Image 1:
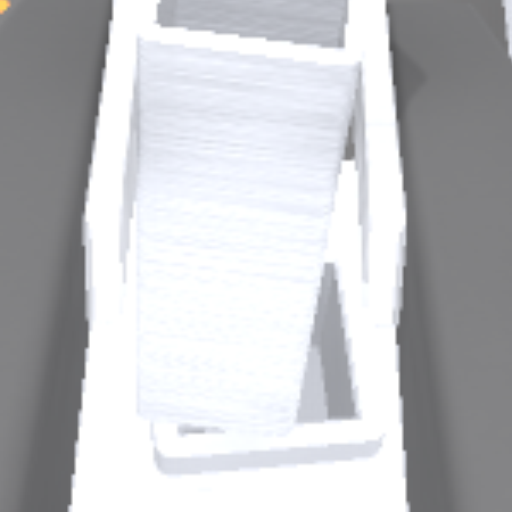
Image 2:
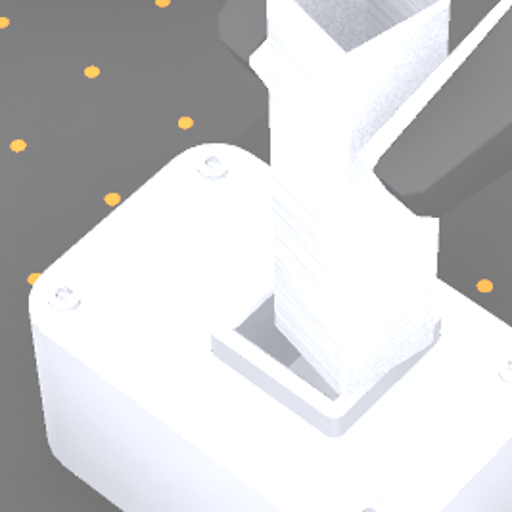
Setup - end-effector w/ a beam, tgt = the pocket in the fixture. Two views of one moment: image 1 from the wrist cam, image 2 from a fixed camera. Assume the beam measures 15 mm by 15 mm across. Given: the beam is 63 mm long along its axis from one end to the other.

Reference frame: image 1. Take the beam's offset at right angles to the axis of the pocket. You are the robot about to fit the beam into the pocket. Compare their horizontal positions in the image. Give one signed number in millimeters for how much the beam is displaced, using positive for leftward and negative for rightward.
+3.5 mm
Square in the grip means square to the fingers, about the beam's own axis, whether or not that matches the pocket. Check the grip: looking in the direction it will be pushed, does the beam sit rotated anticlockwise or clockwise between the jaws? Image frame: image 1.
It sits rotated clockwise between the jaws.
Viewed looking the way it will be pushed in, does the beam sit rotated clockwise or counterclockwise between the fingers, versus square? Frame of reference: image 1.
clockwise
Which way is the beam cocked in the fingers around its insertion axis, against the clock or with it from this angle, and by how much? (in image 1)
With the clock, 6°
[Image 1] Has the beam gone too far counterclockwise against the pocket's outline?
No
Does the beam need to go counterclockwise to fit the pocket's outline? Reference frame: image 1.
Yes
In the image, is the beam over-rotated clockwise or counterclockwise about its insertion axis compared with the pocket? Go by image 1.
clockwise
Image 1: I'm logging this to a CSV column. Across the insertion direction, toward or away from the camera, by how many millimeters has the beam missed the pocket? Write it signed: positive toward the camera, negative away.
1.8
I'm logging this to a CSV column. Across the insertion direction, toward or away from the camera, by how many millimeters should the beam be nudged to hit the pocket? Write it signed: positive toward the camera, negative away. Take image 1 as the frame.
-1.8
